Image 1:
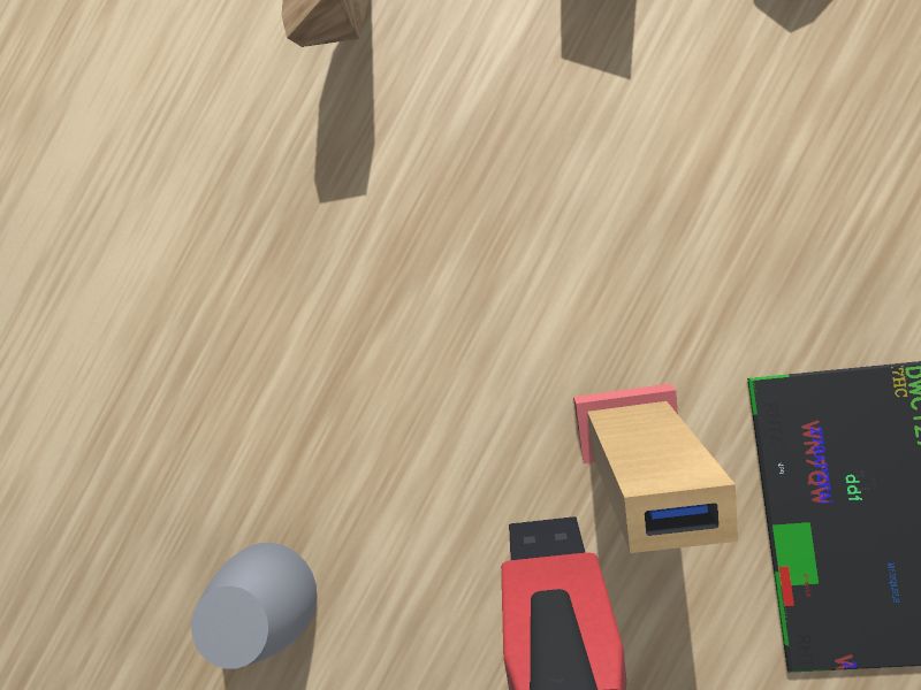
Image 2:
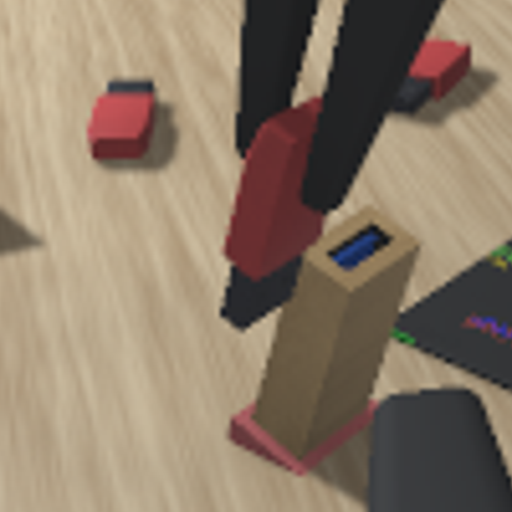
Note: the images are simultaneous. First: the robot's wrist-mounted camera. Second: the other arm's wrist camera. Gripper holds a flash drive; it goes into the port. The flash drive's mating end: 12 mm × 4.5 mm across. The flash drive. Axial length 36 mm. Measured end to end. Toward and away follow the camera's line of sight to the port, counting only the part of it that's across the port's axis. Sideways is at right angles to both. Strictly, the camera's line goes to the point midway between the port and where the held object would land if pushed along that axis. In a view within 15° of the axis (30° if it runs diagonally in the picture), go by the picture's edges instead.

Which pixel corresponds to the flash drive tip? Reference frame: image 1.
(543,530)
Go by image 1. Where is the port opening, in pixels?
(681,519)
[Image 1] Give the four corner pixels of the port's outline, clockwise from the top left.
(644,511), (717,502), (719,528), (646,536)
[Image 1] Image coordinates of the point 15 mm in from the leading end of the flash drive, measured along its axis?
(552,587)
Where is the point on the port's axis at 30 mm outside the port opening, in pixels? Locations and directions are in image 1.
(759,654)
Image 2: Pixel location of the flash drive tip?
(256,307)
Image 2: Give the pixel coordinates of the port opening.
(360,246)
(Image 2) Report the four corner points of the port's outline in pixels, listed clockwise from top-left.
(323,253), (372,222), (395,239), (347,272)
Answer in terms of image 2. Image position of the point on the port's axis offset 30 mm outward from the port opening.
(404,100)
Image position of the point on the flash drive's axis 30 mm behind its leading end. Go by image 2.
(295,154)
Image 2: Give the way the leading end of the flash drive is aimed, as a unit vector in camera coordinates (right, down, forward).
[-0.17, 0.82, 0.54]
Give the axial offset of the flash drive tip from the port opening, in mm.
0 mm
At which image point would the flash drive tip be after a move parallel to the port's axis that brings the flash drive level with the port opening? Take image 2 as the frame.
(256,307)
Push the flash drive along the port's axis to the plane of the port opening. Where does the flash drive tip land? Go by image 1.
(543,529)
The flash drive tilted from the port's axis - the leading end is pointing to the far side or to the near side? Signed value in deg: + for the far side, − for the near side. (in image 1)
0
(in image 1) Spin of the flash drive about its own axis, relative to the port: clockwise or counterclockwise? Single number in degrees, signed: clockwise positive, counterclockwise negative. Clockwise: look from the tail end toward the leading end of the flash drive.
0
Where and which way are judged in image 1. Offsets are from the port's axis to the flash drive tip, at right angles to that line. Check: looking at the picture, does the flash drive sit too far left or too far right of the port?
Too far left
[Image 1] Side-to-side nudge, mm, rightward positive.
23 mm
